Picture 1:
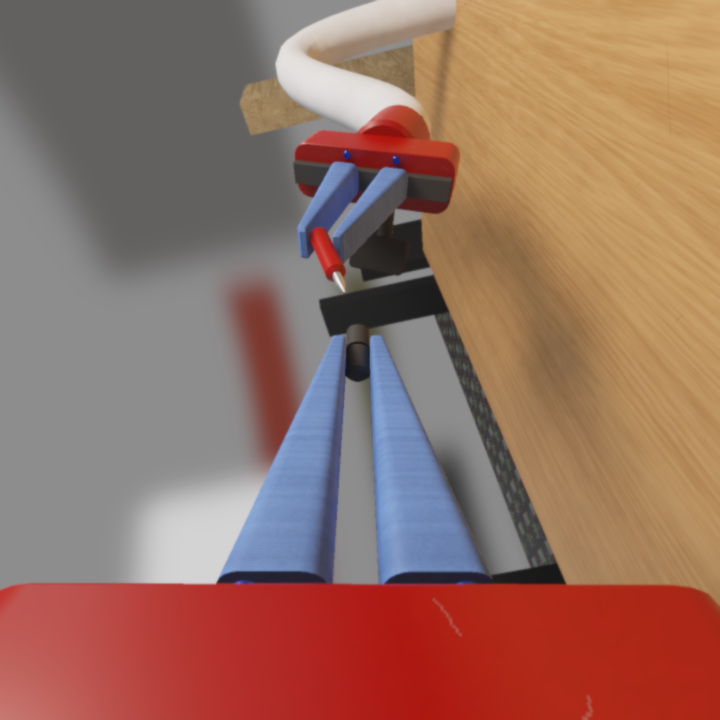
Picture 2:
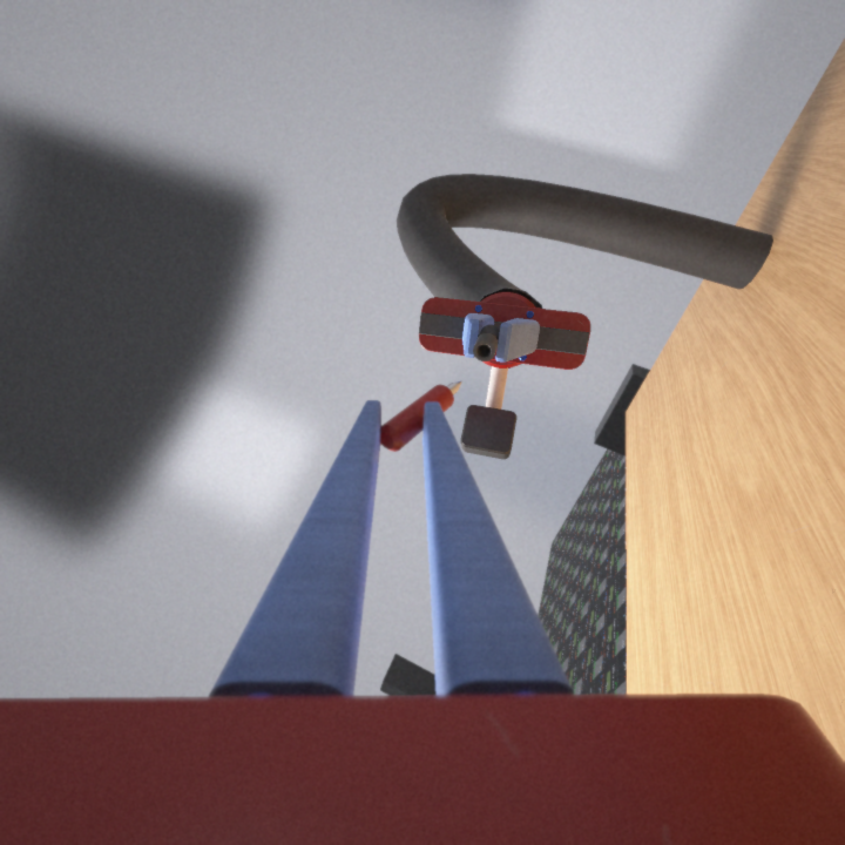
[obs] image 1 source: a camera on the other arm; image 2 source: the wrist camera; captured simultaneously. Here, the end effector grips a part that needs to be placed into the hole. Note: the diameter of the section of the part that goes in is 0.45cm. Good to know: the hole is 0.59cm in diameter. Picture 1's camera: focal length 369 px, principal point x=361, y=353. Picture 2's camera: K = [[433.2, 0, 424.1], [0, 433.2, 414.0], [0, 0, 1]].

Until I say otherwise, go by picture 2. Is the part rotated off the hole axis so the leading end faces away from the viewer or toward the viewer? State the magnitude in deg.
6° toward

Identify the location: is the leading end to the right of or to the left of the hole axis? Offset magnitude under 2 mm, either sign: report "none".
Left

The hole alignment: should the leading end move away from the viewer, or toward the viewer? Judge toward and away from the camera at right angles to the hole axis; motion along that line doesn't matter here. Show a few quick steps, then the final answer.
Picture 2: leading end at x=461, y=381, hole at x=484, y=351
Picture 1: leading end at x=344, y=292, hole at x=358, y=332
Let g be the gap along the axis, d the offset away from picture 2's camera, and s the offset to the right in picture 2
s ≈ -4.1 mm
In picture 2 it looks 14.6 mm out along the axis: 0.38 g + 0.93 d + 0.03 s = 14.6
In picture 1 it looks 17.8 mm out along the axis: 0.69 g + 0.7 d + 0.18 s = 17.8
Solving: g = 18.5 mm, d = 8.3 mm
Answer: Toward

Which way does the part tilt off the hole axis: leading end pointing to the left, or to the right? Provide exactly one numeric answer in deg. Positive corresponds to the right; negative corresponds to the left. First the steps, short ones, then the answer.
Leading end at x=461, y=381
50 mm back along its center line: x=387, y=440
If it were straight, that would be at x=432, y=448
The difference has a component of 45.9 px to the left
At about 3.13 px/mm, that's 45.9 / 3.13 = 14.7 mm
Its rear end leans asin(14.7 / 50) = 17° that way, so its leading end points to the right
Answer: 17
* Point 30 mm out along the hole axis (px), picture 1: x=358, y=289
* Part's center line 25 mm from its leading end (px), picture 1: x=330, y=261
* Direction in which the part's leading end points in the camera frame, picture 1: [0.31, 0.71, -0.63]
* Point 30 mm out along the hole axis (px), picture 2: x=473, y=380
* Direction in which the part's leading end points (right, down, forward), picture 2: [0.54, -0.43, 0.72]
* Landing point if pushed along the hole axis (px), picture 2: x=468, y=364
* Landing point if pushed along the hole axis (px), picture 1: x=343, y=320

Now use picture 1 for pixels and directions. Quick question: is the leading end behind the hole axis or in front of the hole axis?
In front

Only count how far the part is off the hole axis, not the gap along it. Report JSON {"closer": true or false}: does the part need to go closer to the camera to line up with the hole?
{"closer": false}
